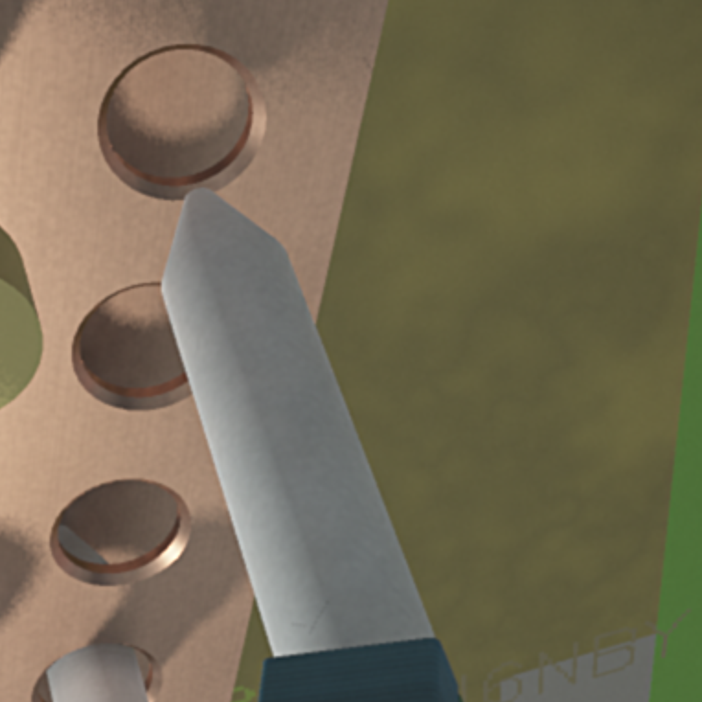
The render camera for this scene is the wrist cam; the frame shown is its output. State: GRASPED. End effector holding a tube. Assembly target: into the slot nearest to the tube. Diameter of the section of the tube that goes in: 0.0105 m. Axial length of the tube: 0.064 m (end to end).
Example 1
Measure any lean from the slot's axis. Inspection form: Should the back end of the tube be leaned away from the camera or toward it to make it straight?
The back end should be leaned 11° toward the camera.
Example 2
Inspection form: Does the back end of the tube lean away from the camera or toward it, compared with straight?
The back end leans 11° away from the camera.
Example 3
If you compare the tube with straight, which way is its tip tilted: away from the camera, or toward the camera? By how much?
Toward the camera, 11 degrees
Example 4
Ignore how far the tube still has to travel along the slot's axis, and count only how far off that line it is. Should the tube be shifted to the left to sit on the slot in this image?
No
